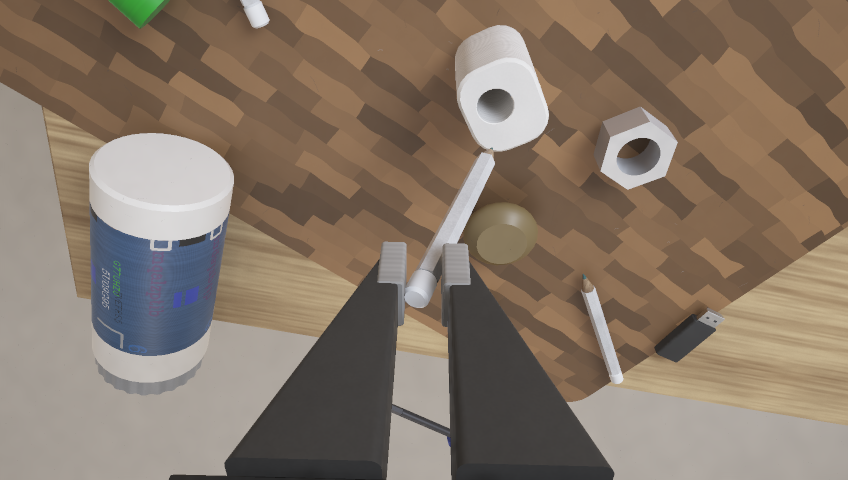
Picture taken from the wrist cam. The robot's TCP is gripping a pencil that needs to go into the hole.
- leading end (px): [492, 148]
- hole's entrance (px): [495, 106]
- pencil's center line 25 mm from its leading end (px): [477, 176]
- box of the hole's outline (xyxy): [476, 89, 513, 123]
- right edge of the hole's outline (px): [513, 103]
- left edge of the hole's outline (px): [477, 110]
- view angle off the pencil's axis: 29 deg
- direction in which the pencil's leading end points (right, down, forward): [0.32, -0.56, 0.76]
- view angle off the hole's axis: 25 deg
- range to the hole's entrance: 24.8 cm
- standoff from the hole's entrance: 2.0 mm
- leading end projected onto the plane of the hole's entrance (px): [491, 145]
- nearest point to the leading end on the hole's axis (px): [495, 108]

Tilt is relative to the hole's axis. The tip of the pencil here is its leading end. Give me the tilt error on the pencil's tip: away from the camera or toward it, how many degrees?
Away from the camera, 4°

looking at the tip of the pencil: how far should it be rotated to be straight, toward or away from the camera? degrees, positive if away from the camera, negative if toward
-4°

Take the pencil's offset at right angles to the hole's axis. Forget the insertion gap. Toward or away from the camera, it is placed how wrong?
Too far away from the camera

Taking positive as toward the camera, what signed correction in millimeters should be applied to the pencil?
+17.5 mm
